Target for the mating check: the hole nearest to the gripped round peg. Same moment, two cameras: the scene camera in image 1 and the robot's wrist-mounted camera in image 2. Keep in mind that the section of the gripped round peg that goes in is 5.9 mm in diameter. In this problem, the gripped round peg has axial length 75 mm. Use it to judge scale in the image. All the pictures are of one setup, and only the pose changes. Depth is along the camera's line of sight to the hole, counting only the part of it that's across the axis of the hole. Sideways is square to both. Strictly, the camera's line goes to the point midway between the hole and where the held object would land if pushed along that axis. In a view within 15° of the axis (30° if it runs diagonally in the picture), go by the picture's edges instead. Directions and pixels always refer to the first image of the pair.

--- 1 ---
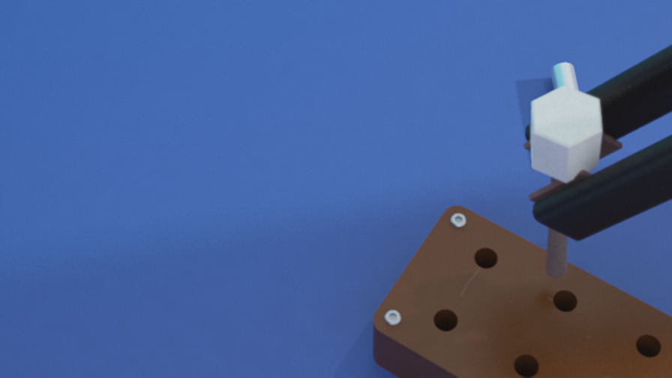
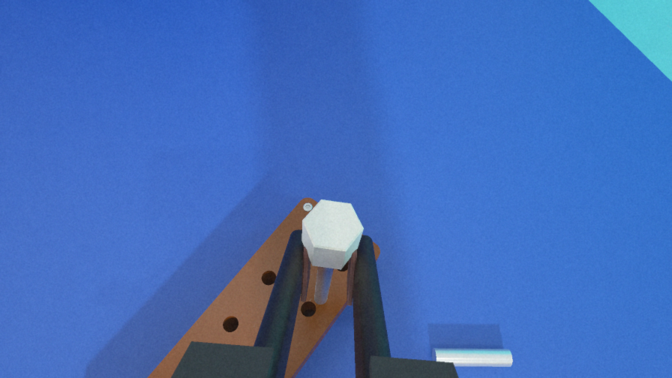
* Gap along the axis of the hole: 10.0 mm

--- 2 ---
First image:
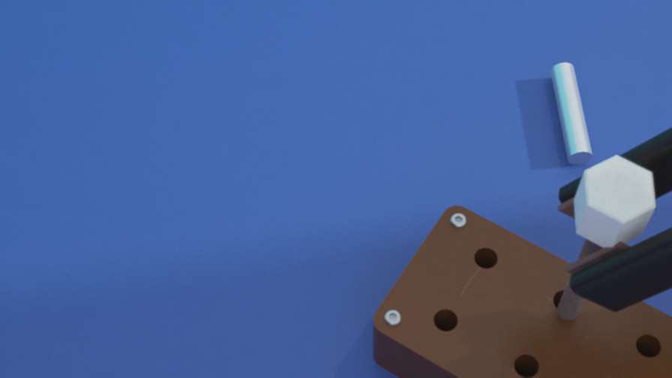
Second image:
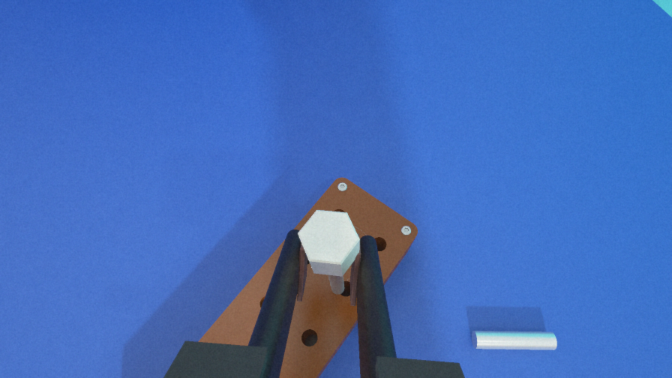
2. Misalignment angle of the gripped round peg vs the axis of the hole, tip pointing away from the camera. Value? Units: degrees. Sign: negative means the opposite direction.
2
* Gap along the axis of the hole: 1.2 mm

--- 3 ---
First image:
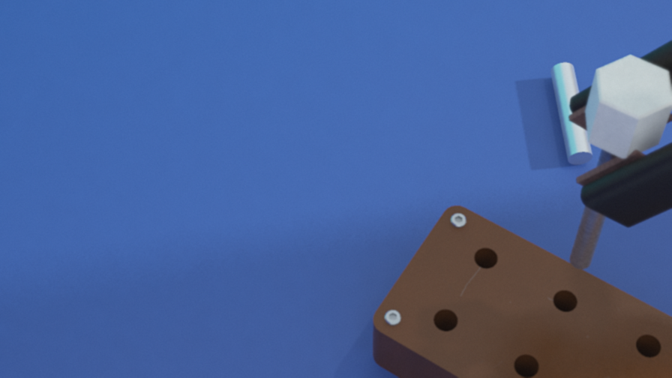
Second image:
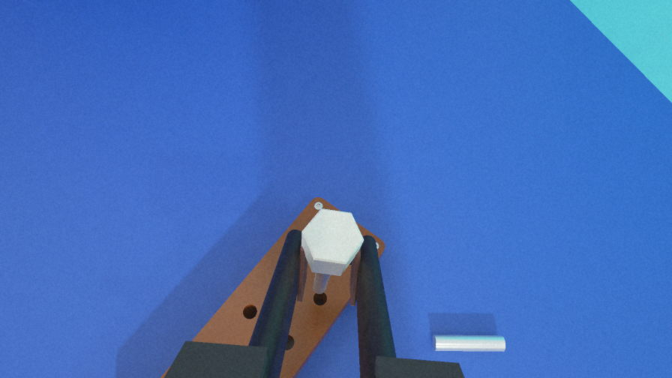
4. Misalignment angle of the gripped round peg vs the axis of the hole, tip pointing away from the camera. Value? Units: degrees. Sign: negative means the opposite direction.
-3
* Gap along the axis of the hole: 27.2 mm

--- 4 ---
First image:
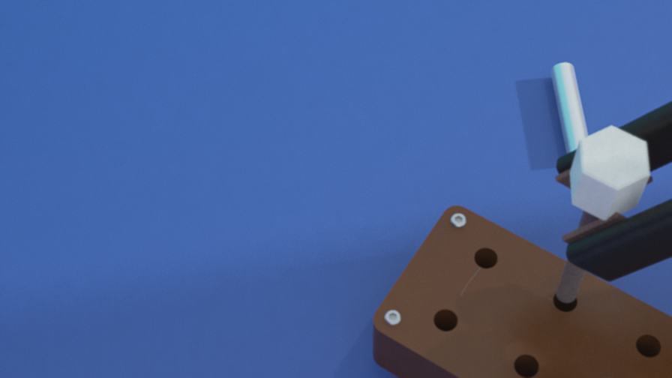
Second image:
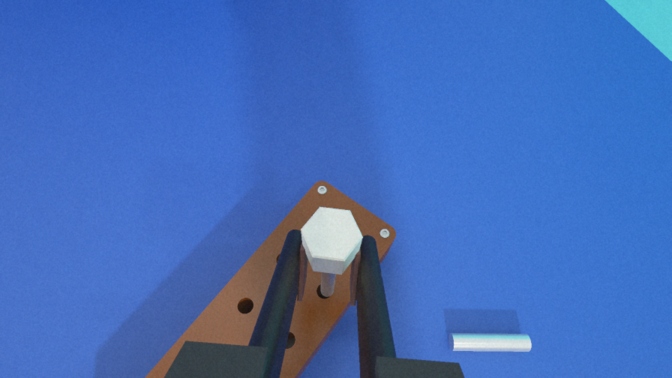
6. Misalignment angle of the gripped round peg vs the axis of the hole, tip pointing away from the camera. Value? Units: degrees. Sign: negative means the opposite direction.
0
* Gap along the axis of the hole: 2.3 mm
